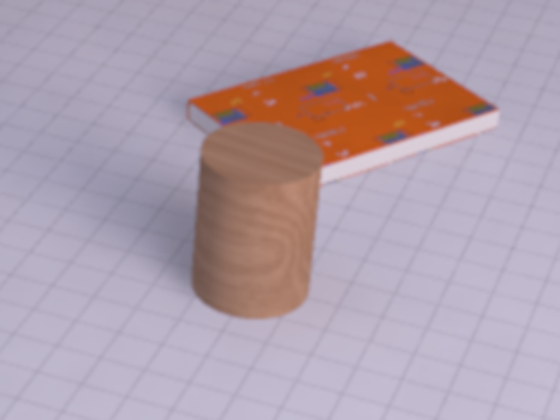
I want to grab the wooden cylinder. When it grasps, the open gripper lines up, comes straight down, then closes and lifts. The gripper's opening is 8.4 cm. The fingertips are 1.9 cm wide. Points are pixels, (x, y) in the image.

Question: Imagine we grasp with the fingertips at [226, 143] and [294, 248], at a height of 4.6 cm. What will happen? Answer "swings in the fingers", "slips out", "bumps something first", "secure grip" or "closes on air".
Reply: secure grip
